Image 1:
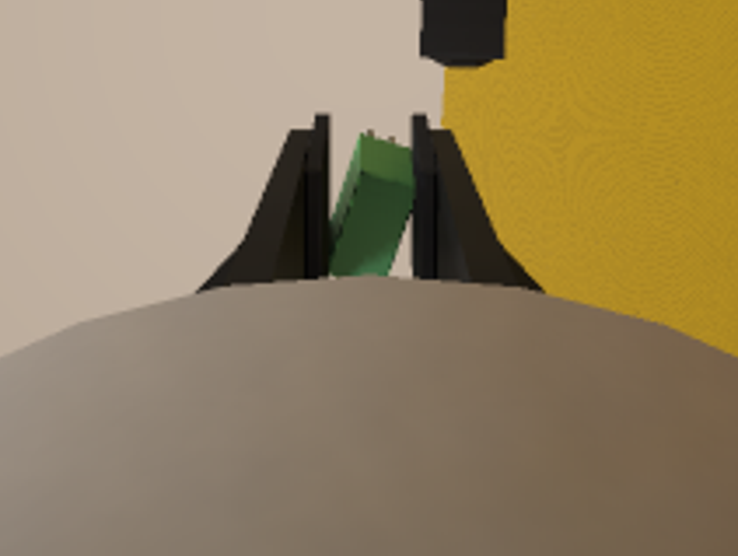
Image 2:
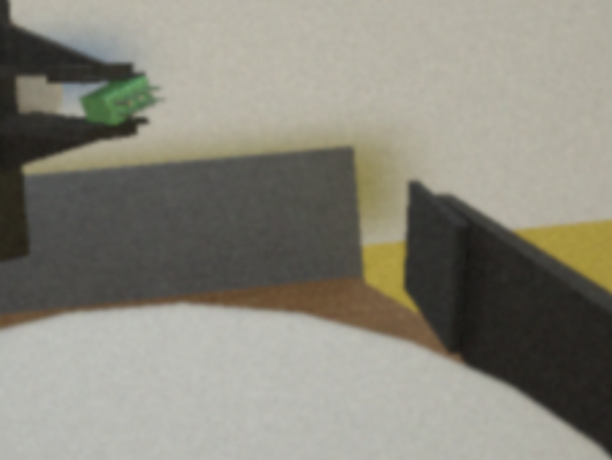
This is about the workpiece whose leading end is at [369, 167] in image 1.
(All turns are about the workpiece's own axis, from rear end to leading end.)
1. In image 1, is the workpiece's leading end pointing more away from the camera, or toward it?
Away
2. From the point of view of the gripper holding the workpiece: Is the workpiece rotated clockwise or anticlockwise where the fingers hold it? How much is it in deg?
18 degrees clockwise
